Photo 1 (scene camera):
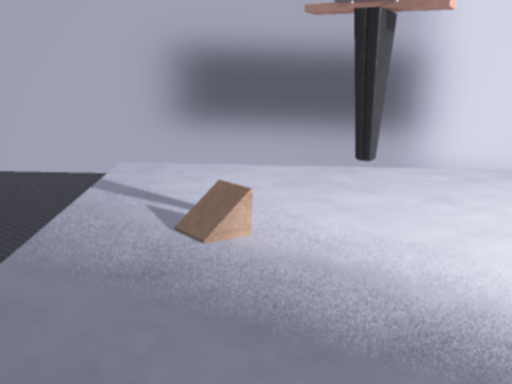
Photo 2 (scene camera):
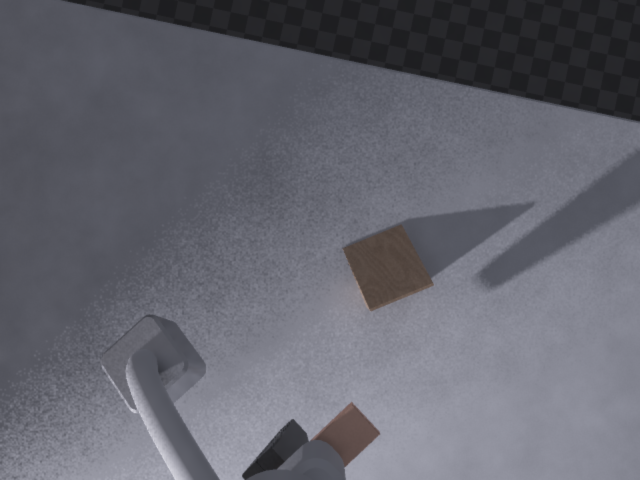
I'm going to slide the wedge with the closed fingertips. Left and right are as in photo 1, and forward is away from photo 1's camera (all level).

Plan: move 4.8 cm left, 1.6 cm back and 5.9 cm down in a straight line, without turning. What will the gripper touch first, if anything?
Nothing
